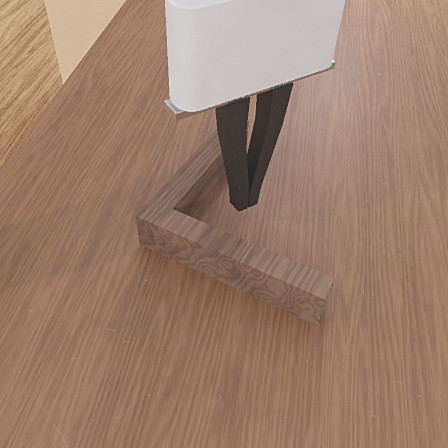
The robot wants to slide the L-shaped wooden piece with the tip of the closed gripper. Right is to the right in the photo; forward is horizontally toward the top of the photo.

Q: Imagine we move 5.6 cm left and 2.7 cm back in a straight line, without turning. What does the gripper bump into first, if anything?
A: The L-shaped wooden piece
